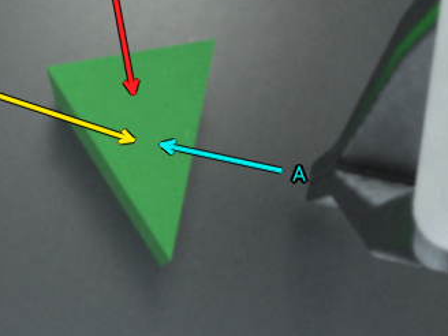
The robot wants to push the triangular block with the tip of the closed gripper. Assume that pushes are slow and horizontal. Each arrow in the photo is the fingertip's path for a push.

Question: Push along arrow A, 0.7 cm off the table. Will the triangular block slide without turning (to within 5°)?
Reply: Yes.
